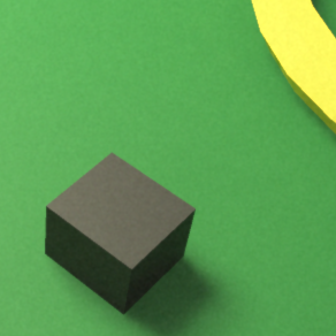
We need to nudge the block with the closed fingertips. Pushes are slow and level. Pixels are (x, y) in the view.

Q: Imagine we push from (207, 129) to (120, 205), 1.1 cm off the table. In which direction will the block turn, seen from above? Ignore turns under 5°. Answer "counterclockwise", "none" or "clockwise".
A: counterclockwise
